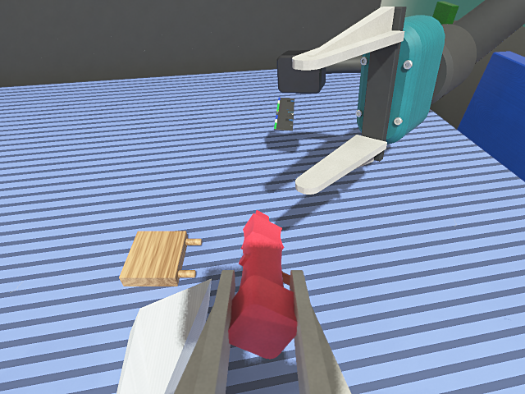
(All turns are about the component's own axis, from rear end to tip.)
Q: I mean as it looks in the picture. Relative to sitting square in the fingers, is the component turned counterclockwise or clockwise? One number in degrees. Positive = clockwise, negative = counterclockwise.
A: 31

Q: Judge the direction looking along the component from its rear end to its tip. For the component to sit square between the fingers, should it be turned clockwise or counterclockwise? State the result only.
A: Counterclockwise

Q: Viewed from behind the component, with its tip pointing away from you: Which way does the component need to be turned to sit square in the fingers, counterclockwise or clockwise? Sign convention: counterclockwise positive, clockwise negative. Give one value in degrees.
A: 31
